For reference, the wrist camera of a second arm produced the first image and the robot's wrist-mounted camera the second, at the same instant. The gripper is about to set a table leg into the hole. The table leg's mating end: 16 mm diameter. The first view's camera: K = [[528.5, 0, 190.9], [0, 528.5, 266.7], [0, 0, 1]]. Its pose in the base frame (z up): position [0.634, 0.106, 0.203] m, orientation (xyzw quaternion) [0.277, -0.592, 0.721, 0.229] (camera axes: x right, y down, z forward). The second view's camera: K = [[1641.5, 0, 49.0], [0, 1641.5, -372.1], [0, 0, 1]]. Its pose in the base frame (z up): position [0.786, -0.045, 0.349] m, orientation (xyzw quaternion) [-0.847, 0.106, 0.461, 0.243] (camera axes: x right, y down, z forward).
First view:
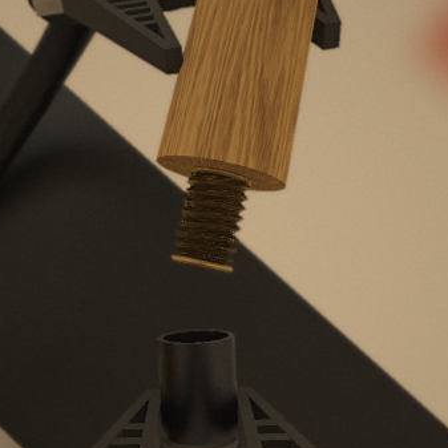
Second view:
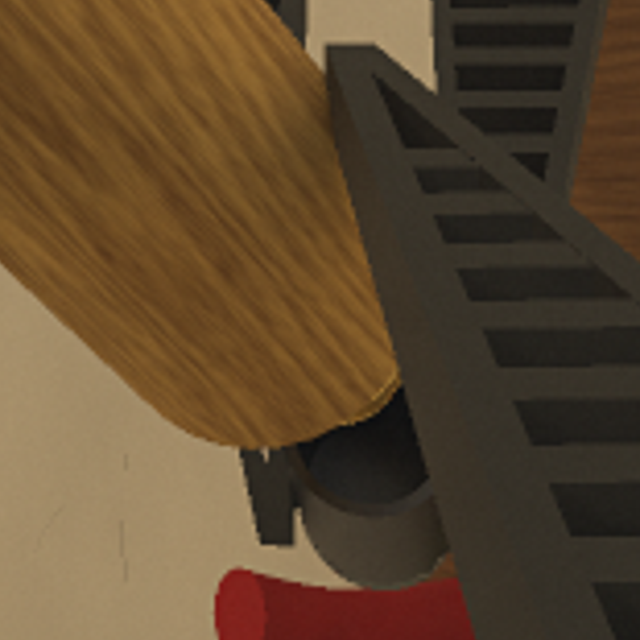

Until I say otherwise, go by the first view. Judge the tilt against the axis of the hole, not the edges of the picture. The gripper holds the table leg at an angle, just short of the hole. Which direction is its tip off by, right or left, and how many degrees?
Left, 15 degrees

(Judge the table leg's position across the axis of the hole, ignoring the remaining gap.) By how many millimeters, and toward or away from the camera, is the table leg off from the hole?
1 mm toward the camera.

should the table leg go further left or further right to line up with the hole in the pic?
further left

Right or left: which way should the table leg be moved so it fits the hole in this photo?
left

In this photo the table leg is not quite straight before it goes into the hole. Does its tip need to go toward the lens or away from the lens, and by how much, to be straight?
Away from the lens, 3°
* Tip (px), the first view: (201, 266)
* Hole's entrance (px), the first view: (195, 336)
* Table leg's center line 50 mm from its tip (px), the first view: (243, 66)
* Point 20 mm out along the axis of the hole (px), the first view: (191, 256)
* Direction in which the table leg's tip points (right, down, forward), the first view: [-0.21, 0.98, 0.00]
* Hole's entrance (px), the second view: (367, 422)
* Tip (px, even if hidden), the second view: (337, 347)
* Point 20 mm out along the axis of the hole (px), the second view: (357, 351)
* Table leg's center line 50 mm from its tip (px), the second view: (147, 143)
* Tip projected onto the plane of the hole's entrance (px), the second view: (347, 409)
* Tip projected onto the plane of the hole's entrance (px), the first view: (204, 336)

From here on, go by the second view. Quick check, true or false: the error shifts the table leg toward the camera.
False

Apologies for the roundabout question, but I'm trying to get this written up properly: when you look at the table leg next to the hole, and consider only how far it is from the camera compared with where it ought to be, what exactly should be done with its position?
Move it closer to the camera
